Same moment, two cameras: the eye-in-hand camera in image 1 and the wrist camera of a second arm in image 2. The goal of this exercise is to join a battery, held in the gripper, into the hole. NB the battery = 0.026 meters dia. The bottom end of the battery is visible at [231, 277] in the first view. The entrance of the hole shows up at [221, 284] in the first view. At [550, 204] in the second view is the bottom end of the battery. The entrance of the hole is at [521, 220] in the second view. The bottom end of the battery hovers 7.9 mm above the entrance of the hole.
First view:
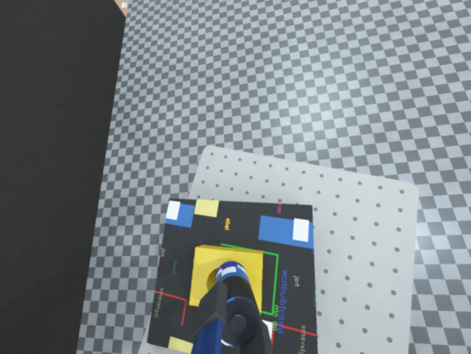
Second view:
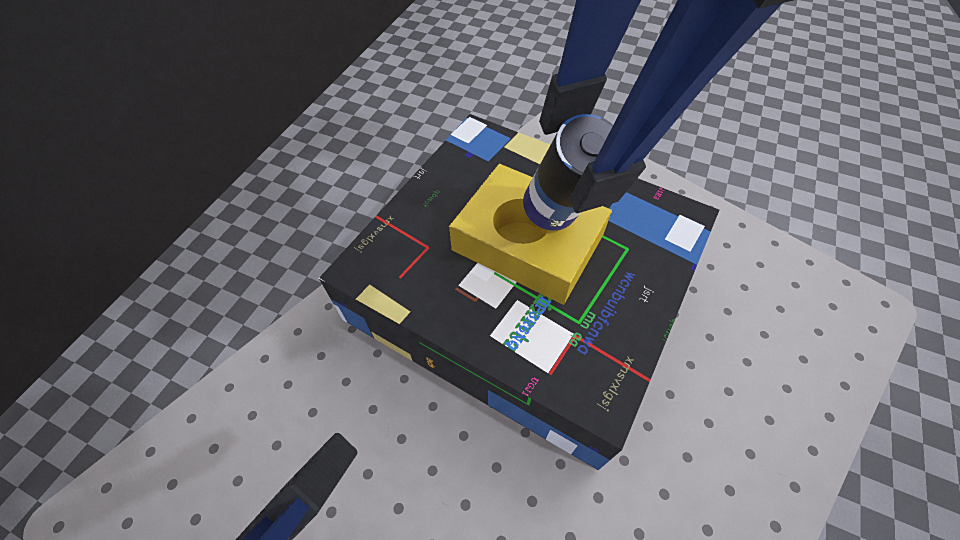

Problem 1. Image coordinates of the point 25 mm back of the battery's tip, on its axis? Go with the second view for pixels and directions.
[568, 178]
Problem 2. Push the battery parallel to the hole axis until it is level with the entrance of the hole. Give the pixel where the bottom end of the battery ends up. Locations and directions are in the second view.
[548, 215]
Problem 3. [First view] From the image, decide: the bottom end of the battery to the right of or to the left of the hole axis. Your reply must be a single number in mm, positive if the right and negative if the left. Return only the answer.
10.0
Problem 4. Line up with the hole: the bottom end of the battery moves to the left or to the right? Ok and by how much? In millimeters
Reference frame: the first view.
Left, 10.0 mm
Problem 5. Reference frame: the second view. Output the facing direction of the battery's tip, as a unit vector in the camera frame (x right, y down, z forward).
[-0.15, 0.28, 0.95]
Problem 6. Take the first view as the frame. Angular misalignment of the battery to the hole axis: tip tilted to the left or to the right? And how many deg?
Left, 15 deg
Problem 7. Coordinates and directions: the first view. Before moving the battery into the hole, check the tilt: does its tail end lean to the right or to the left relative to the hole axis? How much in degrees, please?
Right, 15 deg
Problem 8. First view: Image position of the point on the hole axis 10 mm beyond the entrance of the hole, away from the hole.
[218, 288]
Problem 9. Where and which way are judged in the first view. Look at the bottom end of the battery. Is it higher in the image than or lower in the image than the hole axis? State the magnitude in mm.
Higher, 8.3 mm
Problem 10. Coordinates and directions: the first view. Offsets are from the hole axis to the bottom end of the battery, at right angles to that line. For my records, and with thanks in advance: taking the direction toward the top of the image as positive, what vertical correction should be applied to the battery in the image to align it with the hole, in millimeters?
-8.3 mm
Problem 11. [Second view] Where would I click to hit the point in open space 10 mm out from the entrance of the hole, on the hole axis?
[523, 206]
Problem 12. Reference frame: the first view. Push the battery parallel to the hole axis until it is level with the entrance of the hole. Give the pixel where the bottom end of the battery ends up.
[233, 274]
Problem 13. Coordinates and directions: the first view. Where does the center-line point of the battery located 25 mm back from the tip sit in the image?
[233, 295]
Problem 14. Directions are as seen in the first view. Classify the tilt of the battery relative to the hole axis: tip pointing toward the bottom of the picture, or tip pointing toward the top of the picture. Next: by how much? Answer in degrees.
Up, 10 deg
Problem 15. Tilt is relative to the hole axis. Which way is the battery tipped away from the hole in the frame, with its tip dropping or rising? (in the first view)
rising
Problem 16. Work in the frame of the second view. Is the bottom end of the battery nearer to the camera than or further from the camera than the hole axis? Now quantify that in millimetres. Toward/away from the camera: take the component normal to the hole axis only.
Further, 5.1 mm
